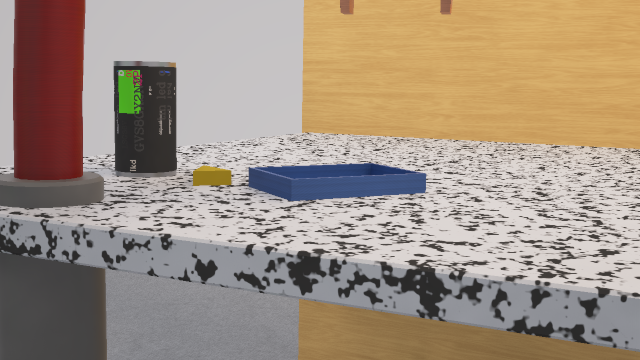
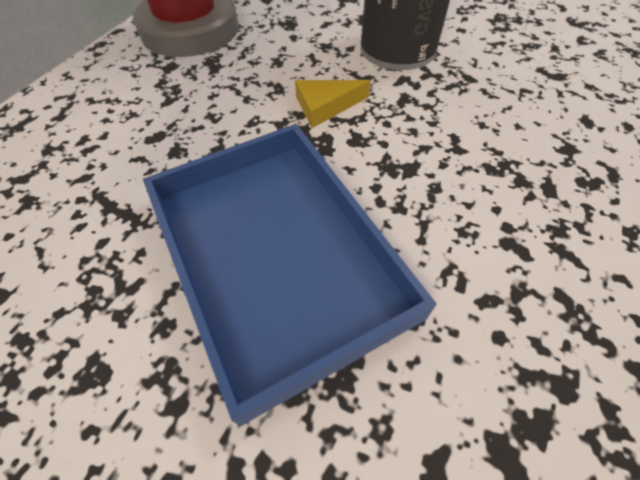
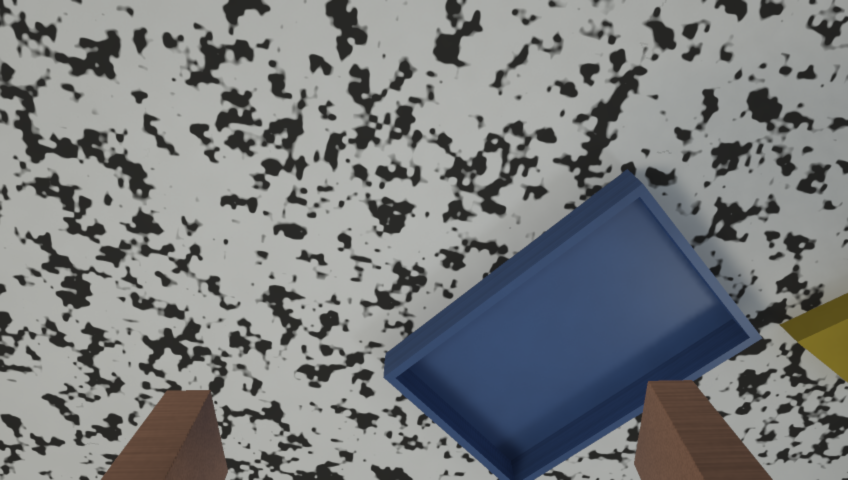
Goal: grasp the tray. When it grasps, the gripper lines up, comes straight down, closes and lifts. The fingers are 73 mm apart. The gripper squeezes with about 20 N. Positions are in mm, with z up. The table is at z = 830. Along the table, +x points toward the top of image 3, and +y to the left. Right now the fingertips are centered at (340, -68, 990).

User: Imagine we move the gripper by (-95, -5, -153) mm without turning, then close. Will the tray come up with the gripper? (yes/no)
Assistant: yes

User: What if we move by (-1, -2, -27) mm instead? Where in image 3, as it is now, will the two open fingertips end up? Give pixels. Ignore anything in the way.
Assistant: (270, 346) and (606, 339)

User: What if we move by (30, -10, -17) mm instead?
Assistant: (283, 235) and (688, 227)

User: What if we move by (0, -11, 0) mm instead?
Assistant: (282, 432) and (702, 424)

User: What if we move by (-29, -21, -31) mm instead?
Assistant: (365, 433) and (664, 427)

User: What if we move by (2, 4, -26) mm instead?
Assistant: (237, 336) and (579, 329)

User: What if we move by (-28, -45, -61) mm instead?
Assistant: (457, 355) and (709, 350)
